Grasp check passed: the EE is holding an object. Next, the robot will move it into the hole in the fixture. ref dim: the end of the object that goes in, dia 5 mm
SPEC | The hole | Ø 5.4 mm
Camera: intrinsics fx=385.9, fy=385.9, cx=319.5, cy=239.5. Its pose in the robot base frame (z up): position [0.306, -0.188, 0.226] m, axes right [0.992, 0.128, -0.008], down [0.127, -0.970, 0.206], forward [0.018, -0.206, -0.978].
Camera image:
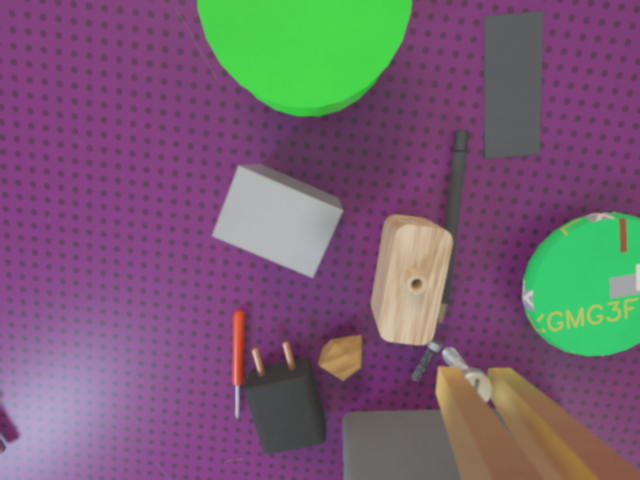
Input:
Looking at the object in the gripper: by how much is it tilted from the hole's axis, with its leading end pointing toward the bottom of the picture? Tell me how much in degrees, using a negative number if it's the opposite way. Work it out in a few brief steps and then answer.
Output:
Leading end at [449, 353]
20 mm back along its center line: [466, 377]
If it were straight, that would be at [470, 386]
The difference has a component of 8.6 px toward the top of the picture
At about 3.03 px/mm, that's 8.6 / 3.03 = 2.8 mm
Its rear end leans asin(2.8 / 20) = 8° that way, so its leading end points toward the bottom of the picture
Answer: 8
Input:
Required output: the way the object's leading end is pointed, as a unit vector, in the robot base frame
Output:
[0.08, -0.13, -0.99]
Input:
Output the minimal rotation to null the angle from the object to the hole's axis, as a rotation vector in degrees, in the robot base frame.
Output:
[8, 5, 0]
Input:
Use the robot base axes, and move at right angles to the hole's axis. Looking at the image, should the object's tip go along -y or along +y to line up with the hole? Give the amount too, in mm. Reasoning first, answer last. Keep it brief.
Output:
Move right ≈ 1.4 mm, along [0.99, 0.13, 0.00]
Move toward the bottom of the picture ≈ -7.3 mm, along [0.13, -0.99, 0.00]
y: 1.4 × 0.13 + -7.3 × -0.99 = 7.4 mm
Answer: 7.4 mm +y
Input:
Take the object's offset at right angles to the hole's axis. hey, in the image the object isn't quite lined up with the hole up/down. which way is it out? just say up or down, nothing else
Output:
down
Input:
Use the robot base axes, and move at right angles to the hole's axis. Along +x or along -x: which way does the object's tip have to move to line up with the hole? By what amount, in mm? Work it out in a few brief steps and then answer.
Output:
Move right ≈ 1.4 mm, along [0.99, 0.13, 0.00]
Move toward the bottom of the picture ≈ -7.3 mm, along [0.13, -0.99, 0.00]
x: 1.4 × 0.99 + -7.3 × 0.13 = 0.4 mm
Answer: 0.4 mm +x
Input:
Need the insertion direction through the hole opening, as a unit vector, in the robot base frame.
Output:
[0.00, 0.00, -1.00]
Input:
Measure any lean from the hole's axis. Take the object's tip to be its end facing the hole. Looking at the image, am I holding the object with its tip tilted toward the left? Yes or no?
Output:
No
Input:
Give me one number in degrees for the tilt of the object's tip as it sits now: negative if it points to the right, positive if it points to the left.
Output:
-4°
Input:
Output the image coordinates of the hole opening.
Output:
[417, 284]
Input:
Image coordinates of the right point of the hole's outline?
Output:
[423, 284]
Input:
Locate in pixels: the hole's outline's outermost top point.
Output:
[417, 279]
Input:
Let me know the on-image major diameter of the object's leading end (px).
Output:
14
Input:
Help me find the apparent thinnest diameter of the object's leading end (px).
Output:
13
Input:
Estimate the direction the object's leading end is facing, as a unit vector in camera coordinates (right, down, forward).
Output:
[0.07, -0.06, 1.00]
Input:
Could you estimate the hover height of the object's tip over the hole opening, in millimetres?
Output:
53.8
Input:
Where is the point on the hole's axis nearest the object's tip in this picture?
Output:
[454, 334]
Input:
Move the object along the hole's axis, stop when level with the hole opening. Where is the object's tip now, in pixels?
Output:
[413, 299]
